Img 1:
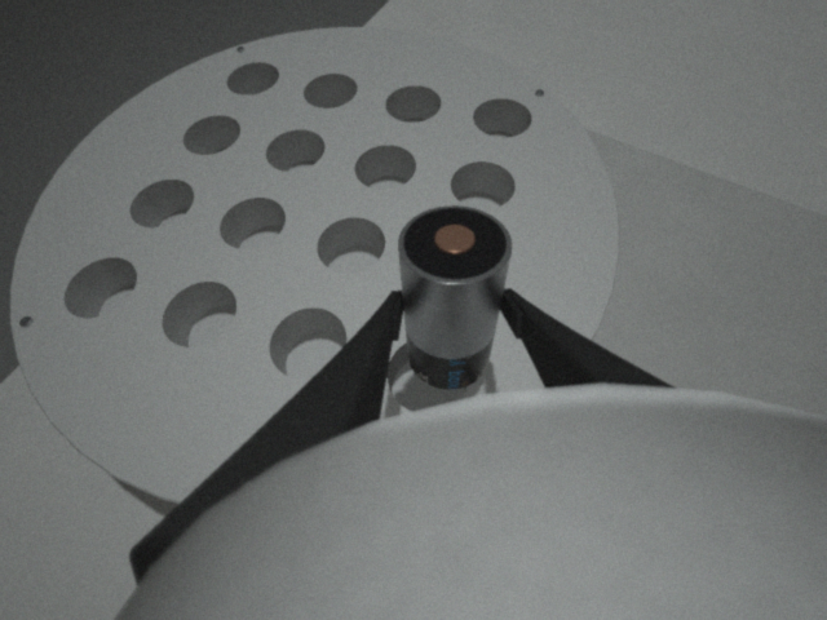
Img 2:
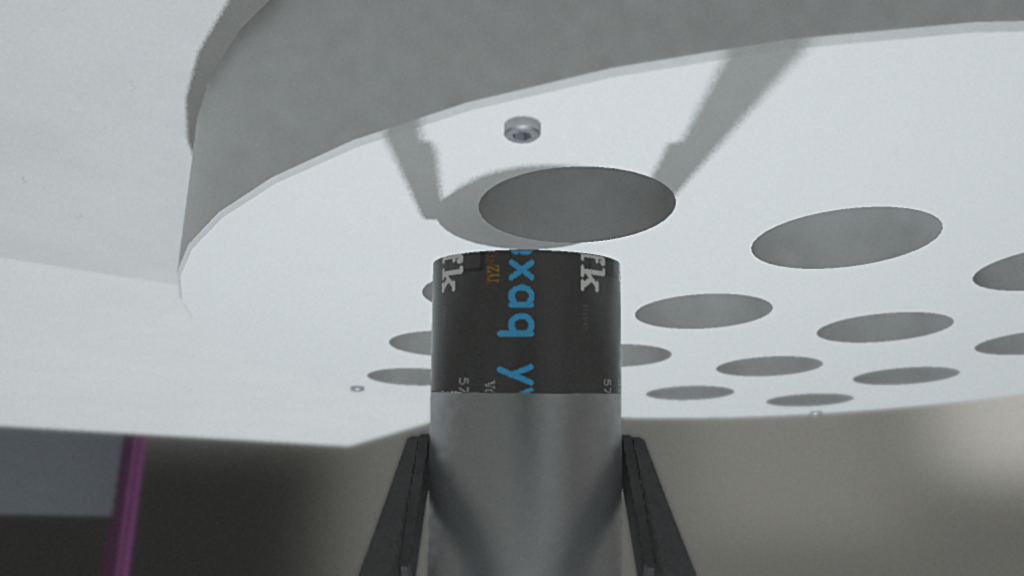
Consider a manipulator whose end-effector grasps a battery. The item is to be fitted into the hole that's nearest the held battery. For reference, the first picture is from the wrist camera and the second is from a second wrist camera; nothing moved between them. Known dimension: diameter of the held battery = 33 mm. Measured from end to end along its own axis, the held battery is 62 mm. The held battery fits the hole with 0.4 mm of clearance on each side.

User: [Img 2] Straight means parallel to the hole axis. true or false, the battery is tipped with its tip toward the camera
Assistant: true

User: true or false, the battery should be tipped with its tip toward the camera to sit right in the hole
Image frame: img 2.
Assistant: false

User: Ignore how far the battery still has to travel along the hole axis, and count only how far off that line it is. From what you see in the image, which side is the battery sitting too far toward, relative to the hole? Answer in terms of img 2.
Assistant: The left

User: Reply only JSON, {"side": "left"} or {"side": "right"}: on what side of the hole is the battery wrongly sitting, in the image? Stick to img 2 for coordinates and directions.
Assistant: {"side": "left"}

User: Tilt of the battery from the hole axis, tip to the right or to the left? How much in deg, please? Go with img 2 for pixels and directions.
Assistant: Right, 1 degree

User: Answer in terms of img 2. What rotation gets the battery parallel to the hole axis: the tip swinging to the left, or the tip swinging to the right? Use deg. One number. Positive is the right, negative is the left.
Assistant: -1

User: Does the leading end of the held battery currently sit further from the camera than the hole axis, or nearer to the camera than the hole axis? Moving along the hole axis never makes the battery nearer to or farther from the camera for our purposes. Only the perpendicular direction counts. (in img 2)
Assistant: Further

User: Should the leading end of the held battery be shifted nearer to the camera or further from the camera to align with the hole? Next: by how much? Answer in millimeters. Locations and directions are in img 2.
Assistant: Nearer, 5.5 mm

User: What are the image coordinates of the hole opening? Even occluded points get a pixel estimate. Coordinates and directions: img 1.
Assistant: (427, 373)

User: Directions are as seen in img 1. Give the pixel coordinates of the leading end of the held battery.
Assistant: (448, 353)

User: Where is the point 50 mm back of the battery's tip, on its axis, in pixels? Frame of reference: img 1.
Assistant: (453, 267)

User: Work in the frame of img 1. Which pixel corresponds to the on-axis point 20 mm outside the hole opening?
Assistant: (427, 356)

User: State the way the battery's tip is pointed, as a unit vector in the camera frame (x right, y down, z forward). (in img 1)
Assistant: [0.04, 0.61, 0.79]

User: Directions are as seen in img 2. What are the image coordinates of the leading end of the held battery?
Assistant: (526, 263)

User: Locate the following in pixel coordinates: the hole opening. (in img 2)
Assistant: (576, 208)

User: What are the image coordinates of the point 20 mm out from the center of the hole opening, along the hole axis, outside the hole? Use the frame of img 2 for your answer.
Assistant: (578, 321)

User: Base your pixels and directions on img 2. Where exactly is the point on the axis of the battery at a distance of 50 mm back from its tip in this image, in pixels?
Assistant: (524, 555)

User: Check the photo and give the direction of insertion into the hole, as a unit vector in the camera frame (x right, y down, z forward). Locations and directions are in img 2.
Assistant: [0.01, -0.96, 0.29]

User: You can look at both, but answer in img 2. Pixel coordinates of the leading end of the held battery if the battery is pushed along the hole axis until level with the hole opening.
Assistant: (526, 221)

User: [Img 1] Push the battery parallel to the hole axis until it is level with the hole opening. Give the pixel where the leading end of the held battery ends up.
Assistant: (447, 360)

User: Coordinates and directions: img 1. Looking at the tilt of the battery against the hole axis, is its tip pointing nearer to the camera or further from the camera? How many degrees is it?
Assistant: Nearer, 10 degrees

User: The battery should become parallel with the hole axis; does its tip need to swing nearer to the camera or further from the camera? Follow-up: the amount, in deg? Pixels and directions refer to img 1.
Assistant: Further, 10 degrees
